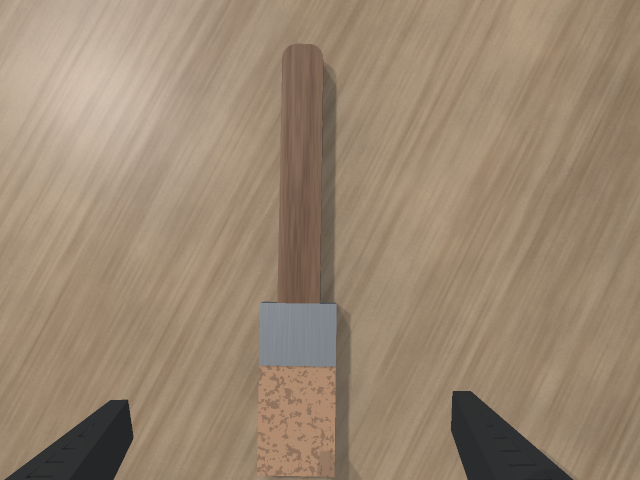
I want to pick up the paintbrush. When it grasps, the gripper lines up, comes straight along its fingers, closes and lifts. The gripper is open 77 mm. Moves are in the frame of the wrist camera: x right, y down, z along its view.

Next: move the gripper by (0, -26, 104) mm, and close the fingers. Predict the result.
It's held firmly, and lifts cleanly.
